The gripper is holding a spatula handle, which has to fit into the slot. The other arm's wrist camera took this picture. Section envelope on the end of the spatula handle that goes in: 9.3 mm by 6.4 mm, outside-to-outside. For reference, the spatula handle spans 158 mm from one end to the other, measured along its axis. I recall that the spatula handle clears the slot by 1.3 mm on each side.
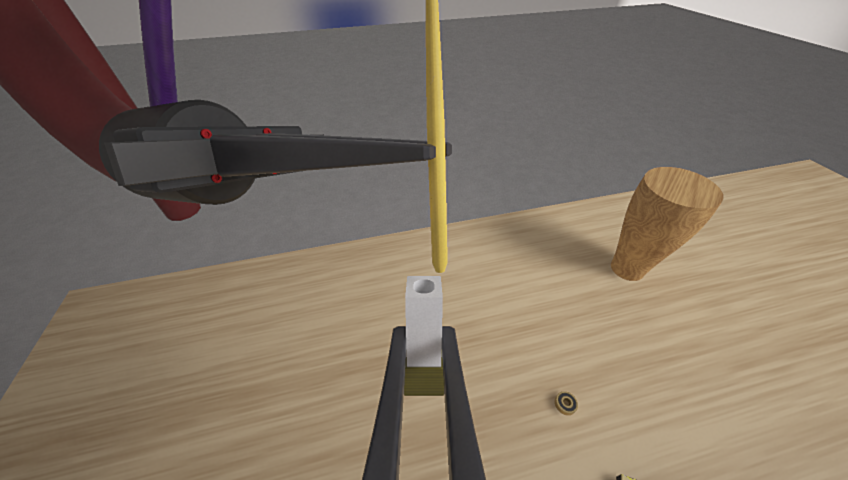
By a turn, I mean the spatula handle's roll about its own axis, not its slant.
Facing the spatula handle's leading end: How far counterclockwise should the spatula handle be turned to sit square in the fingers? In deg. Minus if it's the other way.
+26
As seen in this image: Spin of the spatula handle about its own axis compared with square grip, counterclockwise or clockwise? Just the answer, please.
counterclockwise
